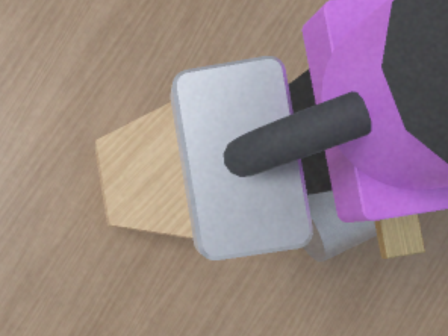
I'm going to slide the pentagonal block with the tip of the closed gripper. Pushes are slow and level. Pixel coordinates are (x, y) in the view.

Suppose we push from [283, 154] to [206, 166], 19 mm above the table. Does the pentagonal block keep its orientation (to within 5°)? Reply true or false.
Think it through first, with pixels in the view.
In the view, it goes mostly left.
The center of mass is at [157, 175].
The push's line passes through the center of mass.
Pushing left, through the center of mass, slides it with almost no turn.
Answer: true
